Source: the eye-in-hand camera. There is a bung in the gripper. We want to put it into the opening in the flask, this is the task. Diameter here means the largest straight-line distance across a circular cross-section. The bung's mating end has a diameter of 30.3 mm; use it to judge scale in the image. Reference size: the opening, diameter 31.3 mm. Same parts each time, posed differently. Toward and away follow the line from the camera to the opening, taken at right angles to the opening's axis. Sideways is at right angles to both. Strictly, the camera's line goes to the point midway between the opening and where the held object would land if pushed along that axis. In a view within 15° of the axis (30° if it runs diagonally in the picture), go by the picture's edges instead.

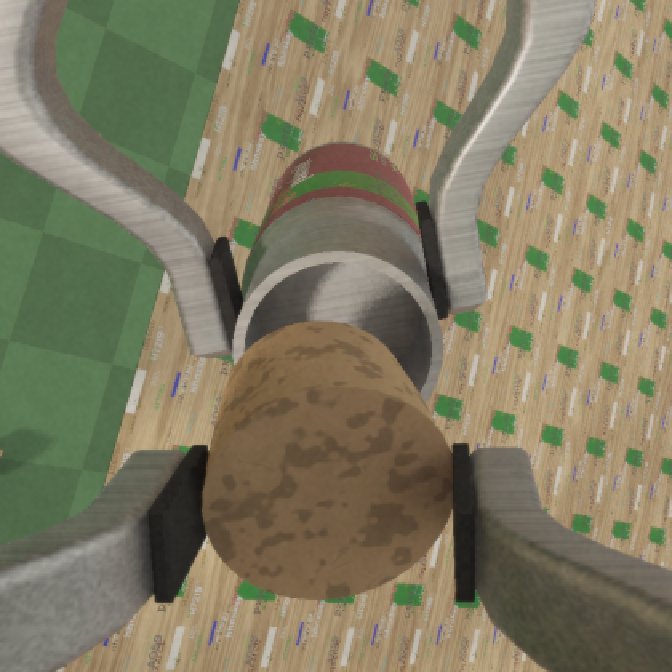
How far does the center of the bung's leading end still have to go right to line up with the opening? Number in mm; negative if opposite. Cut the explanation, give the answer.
3.2
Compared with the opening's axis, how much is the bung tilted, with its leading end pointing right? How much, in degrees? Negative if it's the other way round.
-8
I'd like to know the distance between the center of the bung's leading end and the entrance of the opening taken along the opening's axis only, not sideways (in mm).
17.3

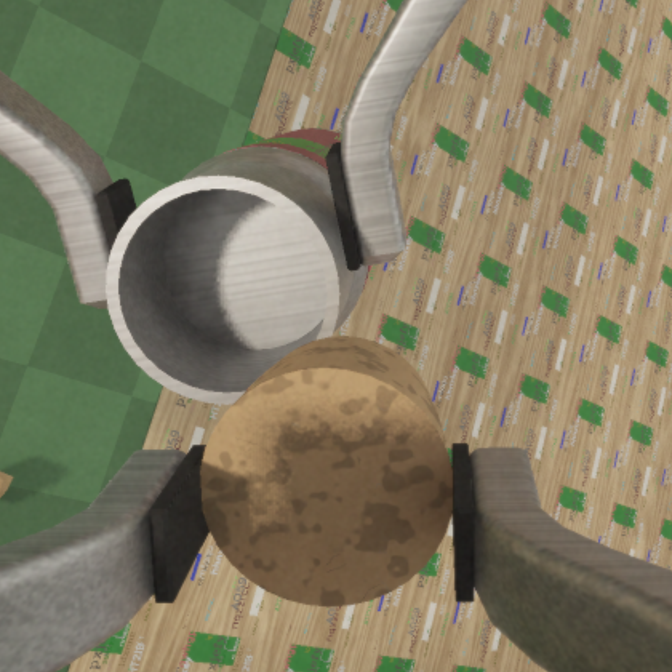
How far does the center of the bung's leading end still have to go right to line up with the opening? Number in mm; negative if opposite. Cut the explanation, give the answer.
-25.5
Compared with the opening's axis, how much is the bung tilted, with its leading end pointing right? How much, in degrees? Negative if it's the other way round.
0
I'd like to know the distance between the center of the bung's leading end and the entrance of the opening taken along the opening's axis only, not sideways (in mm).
2.3

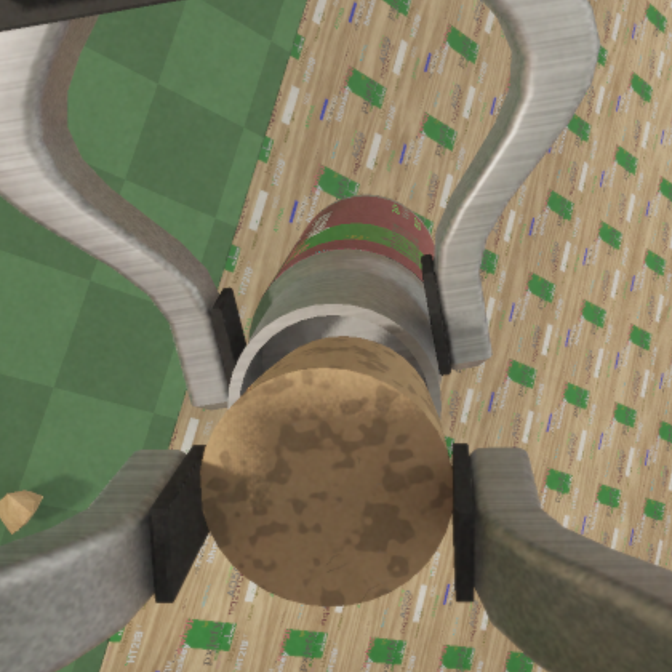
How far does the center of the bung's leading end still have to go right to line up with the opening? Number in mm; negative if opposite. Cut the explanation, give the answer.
-2.0
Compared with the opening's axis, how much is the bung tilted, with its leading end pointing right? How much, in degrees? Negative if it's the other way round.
2
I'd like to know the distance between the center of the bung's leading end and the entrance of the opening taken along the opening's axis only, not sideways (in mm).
12.3

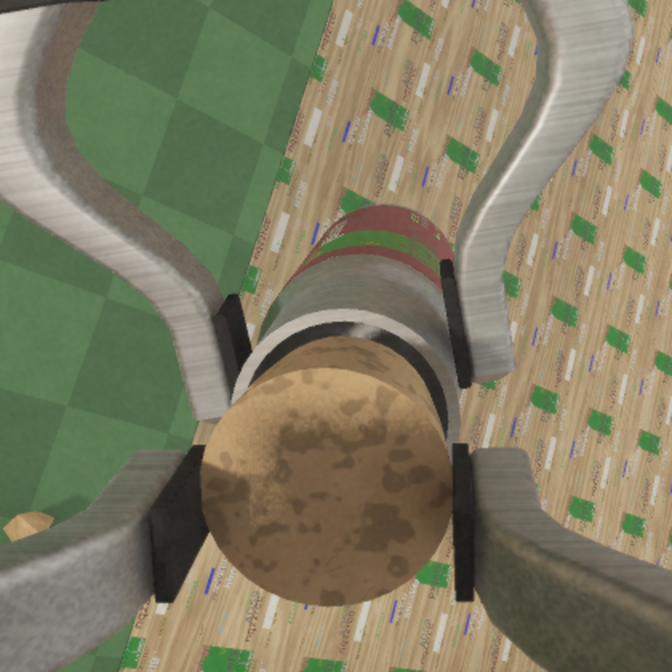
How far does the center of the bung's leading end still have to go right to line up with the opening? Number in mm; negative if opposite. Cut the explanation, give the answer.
0.0
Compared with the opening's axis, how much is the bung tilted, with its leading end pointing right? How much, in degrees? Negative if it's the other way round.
0
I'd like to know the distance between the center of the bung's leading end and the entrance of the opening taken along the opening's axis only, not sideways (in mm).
1.1

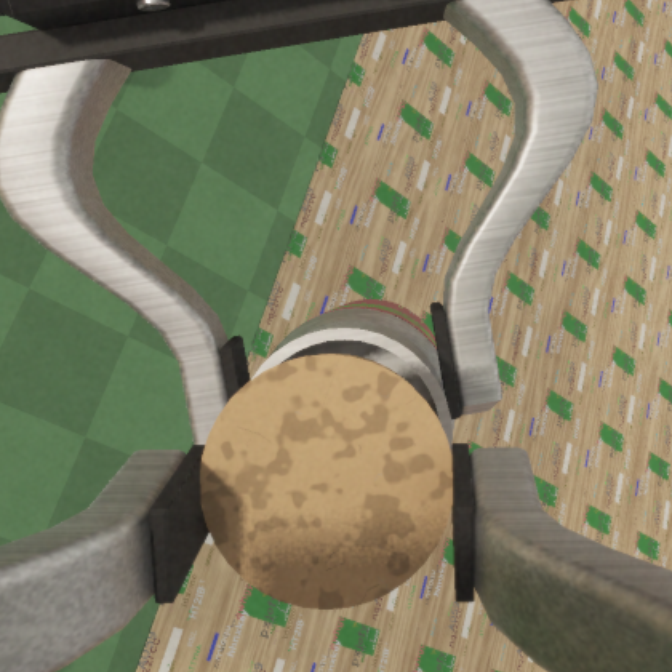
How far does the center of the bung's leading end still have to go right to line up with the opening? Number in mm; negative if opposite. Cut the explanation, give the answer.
0.0
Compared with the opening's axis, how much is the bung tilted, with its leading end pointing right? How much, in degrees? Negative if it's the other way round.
-1
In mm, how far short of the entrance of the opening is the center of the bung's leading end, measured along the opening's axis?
Unclear when looking along the axis: about 0 to 17 mm. A look from the side would settle it.

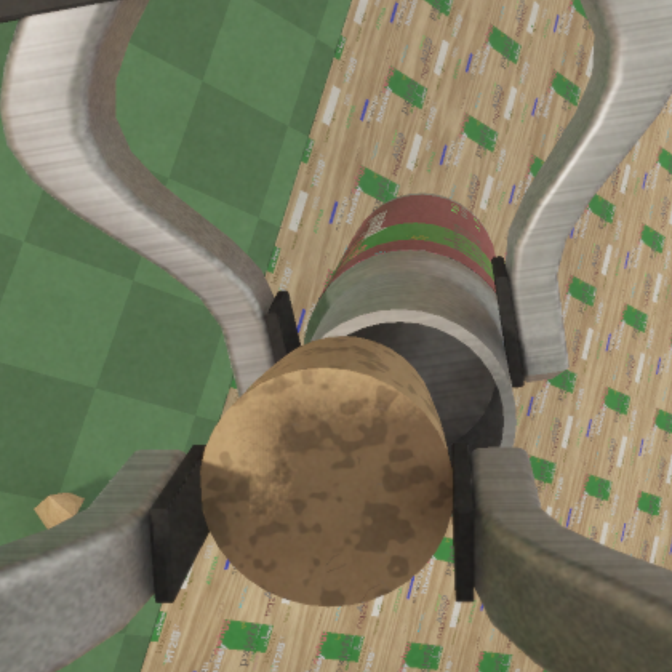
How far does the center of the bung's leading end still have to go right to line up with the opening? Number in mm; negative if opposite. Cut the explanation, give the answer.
8.1
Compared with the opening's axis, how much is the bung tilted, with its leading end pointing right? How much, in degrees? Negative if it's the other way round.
-1
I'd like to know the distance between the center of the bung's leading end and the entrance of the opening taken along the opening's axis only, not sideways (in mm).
0.6

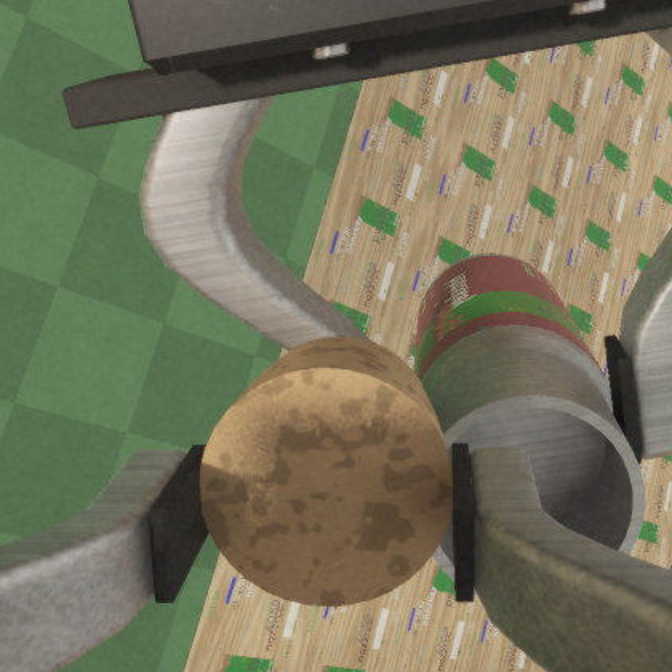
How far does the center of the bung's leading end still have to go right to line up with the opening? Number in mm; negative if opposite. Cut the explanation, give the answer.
28.8
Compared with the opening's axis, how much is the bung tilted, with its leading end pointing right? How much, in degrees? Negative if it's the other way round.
-1
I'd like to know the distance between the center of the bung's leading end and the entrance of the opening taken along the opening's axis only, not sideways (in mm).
0.5

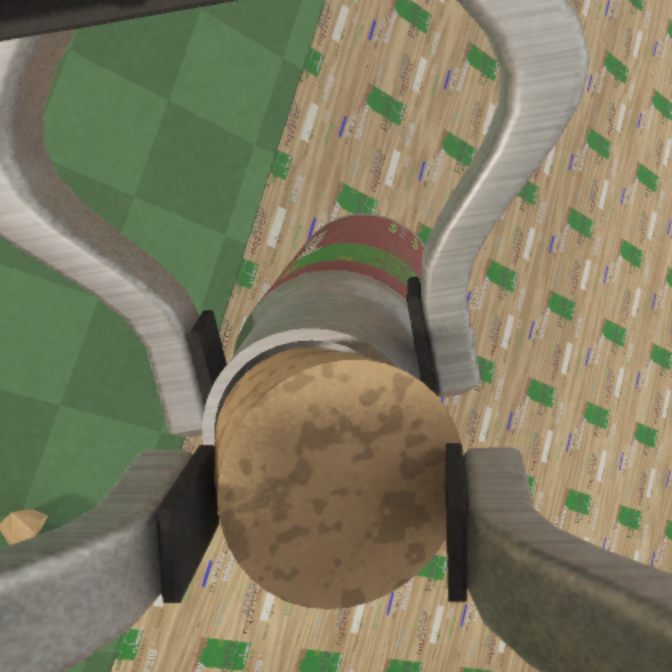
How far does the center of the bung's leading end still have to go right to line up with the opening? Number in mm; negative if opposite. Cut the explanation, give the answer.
0.8
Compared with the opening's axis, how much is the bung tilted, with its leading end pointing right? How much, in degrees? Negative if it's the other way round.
-17
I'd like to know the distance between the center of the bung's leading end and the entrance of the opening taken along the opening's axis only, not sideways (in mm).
6.7
